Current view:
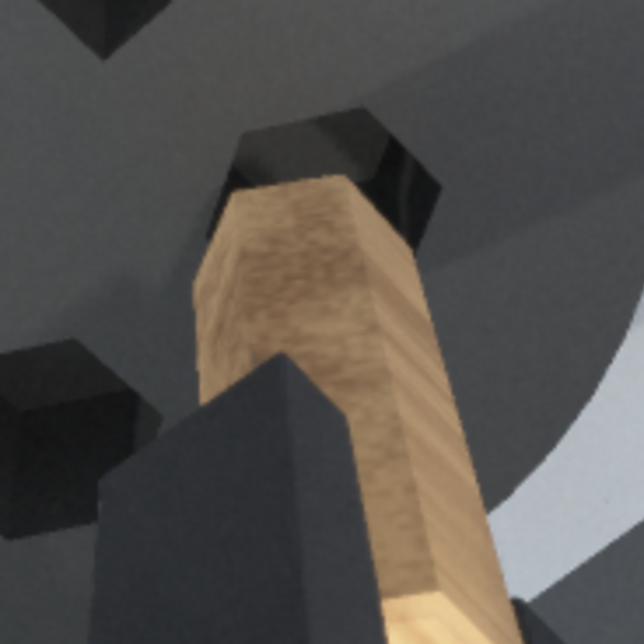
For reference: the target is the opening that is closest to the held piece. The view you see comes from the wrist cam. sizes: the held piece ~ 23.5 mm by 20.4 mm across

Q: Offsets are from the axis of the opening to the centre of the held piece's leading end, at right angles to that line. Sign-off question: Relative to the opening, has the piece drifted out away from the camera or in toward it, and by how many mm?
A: Out away from the camera, 2.1 mm
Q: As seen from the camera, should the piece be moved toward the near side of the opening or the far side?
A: near
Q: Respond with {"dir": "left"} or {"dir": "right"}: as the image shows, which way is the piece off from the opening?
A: {"dir": "left"}
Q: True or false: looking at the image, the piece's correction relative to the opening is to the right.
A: True
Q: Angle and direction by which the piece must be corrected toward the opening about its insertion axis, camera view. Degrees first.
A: 3.3° counterclockwise
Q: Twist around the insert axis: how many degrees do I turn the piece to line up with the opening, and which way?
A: 3.3°, counterclockwise
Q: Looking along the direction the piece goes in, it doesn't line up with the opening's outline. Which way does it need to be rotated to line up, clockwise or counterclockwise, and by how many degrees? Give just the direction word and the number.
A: counterclockwise 3.3
